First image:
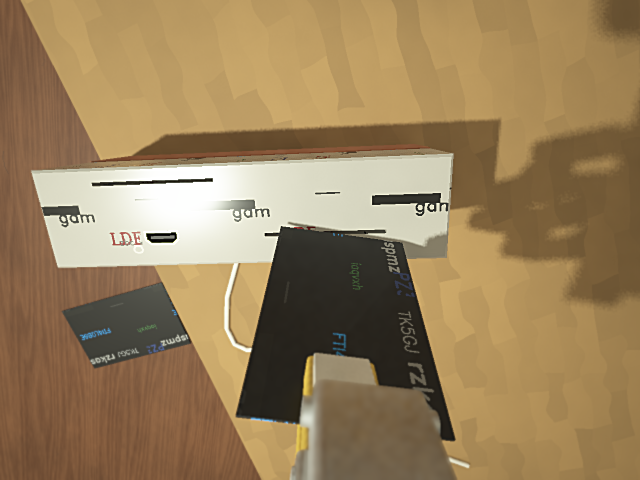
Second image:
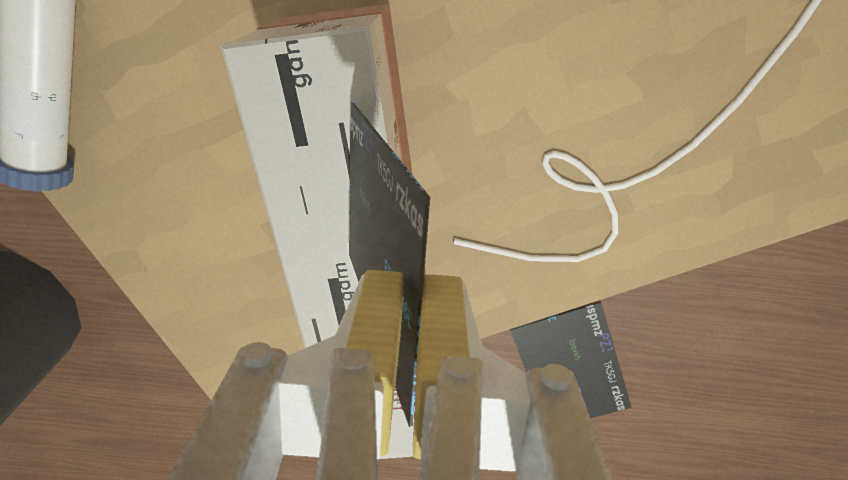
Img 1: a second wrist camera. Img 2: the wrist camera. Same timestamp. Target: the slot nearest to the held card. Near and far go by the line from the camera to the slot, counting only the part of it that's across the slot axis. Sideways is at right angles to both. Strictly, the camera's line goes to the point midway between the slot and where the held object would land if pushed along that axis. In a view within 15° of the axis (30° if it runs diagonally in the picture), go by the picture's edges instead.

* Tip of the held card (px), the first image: (341, 234)
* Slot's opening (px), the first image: (324, 233)
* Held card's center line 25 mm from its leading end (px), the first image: (342, 270)
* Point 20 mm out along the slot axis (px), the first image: (323, 247)
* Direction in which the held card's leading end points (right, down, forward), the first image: [0.04, -0.56, 0.83]
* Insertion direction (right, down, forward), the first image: [0.04, -0.30, 0.95]
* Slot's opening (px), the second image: (355, 200)
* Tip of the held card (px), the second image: (351, 183)
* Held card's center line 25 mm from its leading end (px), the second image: (364, 211)
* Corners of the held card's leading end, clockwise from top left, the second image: (350, 106), (353, 106), (351, 251), (349, 251)
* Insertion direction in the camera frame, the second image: [0.02, -0.47, 0.88]
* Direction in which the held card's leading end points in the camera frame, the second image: [-0.27, -0.43, 0.86]
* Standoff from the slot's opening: 0.003 m
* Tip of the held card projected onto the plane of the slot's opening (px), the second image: (352, 179)
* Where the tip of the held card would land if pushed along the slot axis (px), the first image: (341, 232)

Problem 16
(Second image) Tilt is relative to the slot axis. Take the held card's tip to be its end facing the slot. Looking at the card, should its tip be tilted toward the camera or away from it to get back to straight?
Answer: toward

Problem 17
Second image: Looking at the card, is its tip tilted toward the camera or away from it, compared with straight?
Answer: away

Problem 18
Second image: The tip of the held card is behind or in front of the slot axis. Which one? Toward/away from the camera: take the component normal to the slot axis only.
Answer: In front

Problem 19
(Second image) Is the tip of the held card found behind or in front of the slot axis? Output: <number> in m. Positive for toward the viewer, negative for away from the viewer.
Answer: 0.007

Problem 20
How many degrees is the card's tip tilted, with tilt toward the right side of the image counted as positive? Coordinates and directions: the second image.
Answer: -15°

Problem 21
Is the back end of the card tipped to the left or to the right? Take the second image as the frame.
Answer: right

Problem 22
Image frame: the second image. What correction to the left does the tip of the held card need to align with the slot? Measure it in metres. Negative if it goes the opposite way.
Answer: -0.003

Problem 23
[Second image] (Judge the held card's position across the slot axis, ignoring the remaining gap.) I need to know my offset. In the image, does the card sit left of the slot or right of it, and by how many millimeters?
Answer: Left of it, 3 mm

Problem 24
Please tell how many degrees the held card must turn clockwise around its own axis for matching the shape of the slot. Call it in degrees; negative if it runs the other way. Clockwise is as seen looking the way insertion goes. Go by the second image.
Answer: -11

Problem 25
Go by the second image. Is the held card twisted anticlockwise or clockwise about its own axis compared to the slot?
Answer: Clockwise

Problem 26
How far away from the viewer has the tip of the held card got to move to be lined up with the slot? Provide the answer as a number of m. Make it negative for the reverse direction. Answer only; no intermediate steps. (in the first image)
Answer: 0.000

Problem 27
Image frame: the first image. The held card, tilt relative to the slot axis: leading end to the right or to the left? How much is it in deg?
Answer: 1° left

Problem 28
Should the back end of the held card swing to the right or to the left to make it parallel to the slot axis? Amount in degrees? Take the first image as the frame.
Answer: 1° left
